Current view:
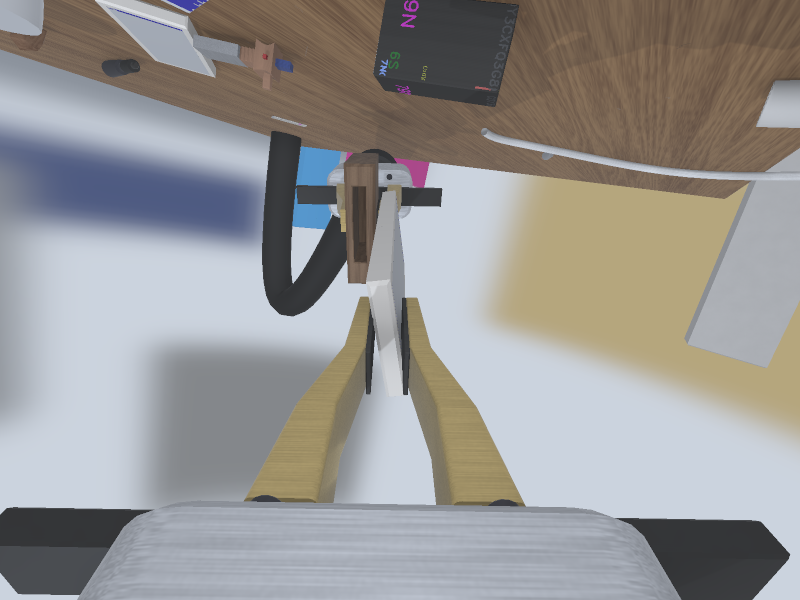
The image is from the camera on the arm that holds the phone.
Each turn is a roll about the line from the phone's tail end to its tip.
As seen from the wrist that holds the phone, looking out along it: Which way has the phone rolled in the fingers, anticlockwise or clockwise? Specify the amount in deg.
anticlockwise, 8 degrees

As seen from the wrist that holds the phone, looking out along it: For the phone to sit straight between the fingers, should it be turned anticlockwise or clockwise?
clockwise

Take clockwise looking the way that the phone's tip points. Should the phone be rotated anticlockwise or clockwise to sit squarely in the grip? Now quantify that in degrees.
clockwise, 8 degrees
